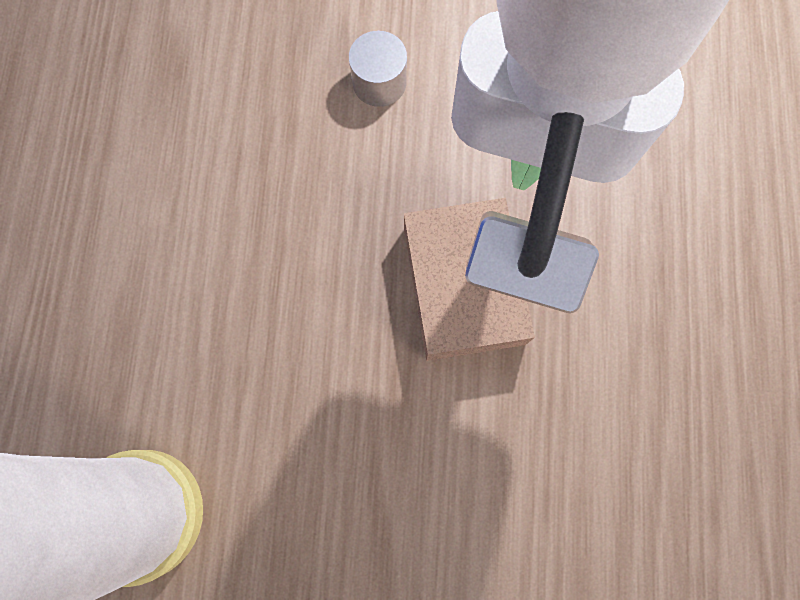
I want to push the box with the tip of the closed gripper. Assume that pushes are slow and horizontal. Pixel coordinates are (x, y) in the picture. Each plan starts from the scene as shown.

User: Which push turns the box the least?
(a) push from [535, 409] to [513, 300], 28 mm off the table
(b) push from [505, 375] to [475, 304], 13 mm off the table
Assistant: (b)
